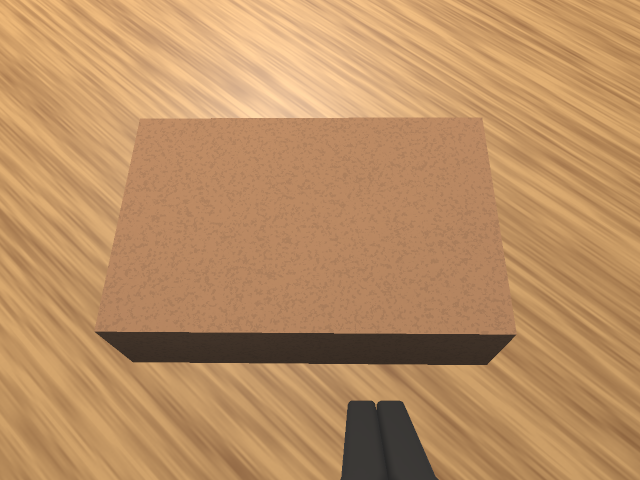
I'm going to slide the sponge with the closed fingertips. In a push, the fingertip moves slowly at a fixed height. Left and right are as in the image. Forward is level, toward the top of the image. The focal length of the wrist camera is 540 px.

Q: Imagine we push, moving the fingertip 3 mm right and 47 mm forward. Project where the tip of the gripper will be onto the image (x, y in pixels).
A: (379, 258)

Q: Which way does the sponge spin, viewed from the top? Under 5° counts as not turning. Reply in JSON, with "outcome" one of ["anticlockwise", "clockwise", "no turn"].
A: {"outcome": "anticlockwise"}
